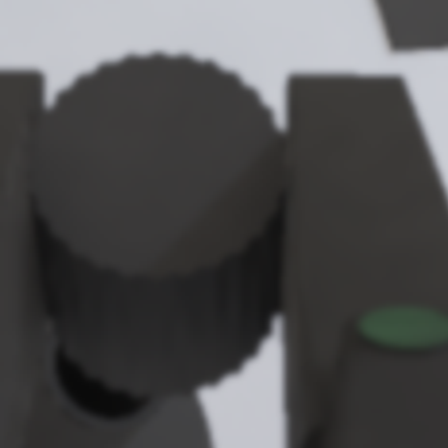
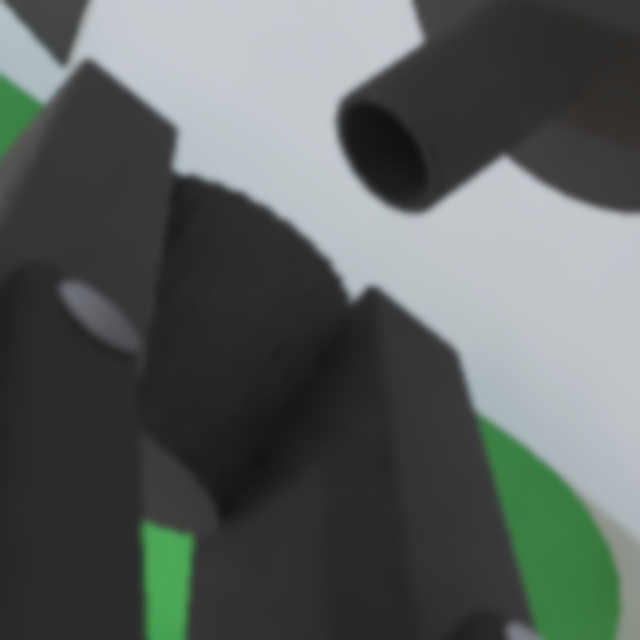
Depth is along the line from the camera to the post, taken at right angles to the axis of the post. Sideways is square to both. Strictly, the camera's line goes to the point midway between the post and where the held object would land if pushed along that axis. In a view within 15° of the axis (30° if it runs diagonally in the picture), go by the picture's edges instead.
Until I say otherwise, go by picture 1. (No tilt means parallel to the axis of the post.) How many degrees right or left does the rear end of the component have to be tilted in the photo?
20° right.
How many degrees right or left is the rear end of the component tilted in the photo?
20° left.
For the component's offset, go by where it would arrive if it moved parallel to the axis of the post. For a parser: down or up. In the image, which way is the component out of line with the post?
up
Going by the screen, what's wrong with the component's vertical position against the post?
It's high
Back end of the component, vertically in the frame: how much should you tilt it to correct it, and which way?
4°, down
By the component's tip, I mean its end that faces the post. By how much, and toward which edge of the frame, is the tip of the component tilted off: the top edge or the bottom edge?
4° toward the bottom edge
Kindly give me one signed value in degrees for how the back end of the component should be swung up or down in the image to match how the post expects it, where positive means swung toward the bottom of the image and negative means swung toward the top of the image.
+4°
